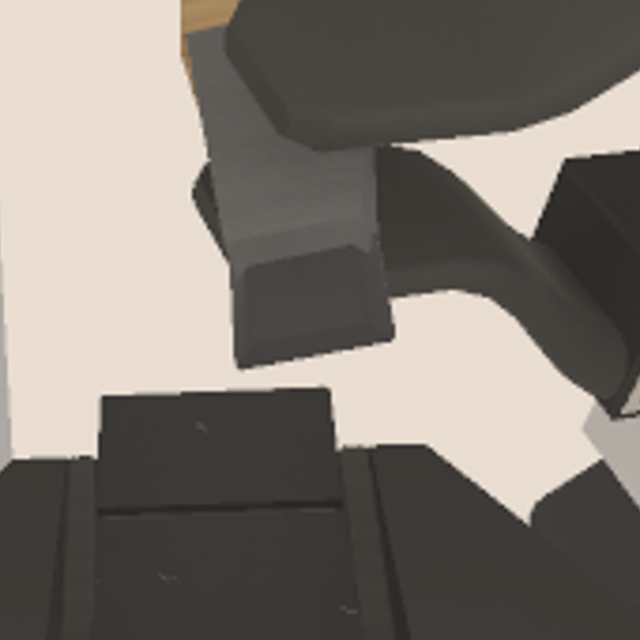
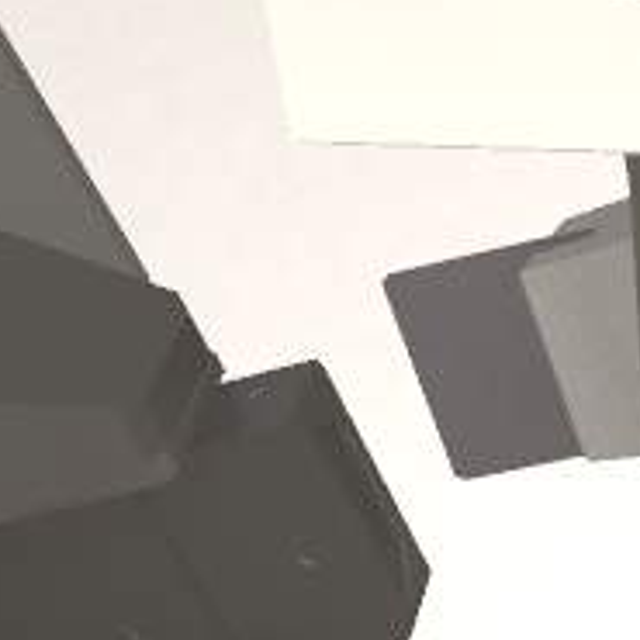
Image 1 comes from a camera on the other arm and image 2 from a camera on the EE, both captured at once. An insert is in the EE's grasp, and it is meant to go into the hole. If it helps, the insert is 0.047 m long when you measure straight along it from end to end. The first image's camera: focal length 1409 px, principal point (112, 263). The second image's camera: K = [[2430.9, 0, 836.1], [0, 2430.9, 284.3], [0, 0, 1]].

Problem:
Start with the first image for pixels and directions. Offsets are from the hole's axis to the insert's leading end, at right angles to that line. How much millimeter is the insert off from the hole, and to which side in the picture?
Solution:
7 mm to the right
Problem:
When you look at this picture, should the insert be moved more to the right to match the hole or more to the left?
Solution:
left
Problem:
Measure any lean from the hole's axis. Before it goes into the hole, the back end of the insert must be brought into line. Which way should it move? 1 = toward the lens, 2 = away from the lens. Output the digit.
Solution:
1
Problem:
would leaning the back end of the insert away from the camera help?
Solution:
no
